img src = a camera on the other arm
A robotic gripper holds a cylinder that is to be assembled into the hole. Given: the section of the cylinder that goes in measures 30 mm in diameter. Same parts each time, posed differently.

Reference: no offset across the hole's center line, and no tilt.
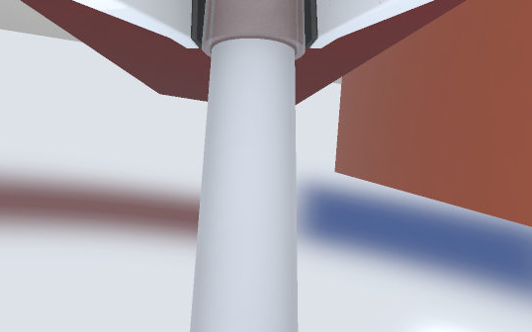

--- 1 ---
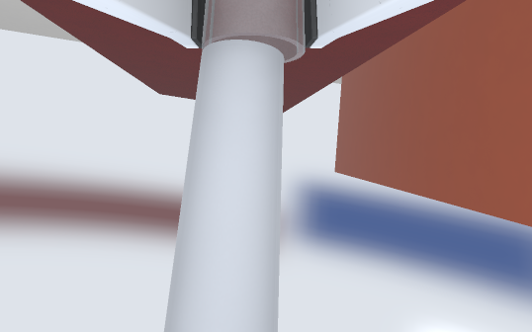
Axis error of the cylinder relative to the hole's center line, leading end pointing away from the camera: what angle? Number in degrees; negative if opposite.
5.1
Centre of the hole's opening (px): (253, 51)
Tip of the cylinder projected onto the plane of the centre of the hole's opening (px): (243, 52)
